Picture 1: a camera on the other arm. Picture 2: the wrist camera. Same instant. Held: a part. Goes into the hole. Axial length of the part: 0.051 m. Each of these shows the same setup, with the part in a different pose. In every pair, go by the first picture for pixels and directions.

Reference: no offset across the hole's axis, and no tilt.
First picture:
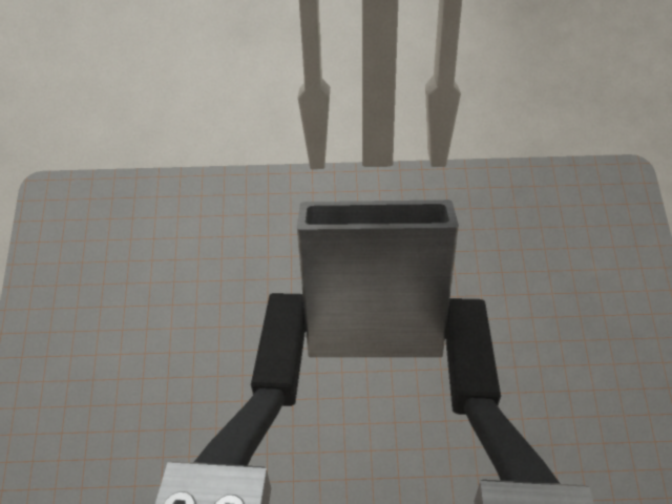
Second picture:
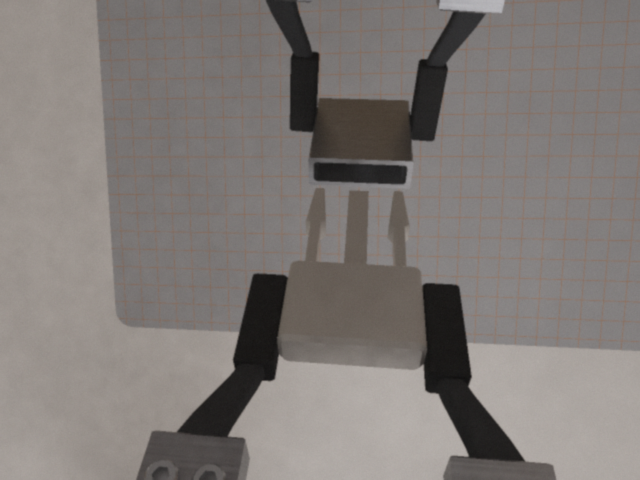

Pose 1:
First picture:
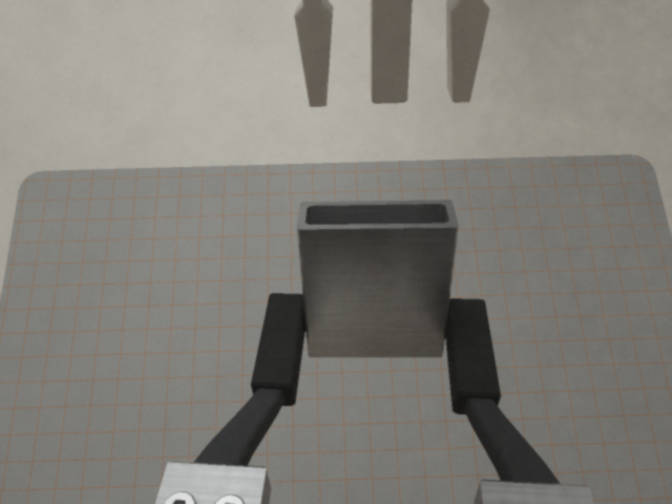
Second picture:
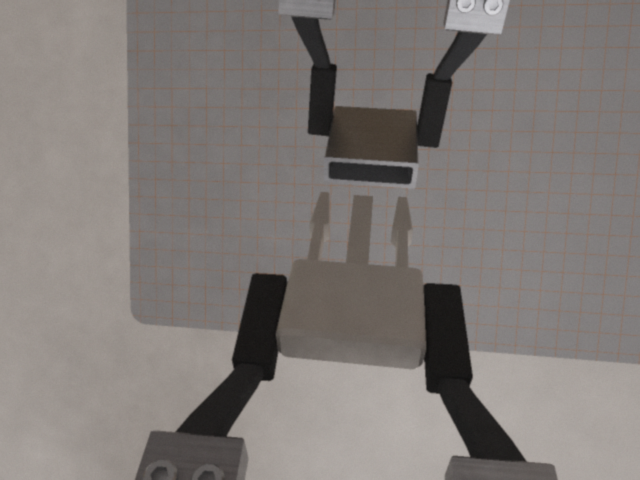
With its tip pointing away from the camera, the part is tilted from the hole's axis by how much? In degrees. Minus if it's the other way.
1

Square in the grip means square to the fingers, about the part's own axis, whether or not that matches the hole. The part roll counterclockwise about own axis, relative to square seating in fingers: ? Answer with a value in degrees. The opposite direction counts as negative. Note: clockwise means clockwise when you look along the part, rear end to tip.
0
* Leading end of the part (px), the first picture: x=388, y=96
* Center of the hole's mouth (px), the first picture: x=376, y=214
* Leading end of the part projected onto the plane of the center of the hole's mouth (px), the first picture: x=384, y=236
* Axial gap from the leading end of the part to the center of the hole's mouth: 26.1 mm
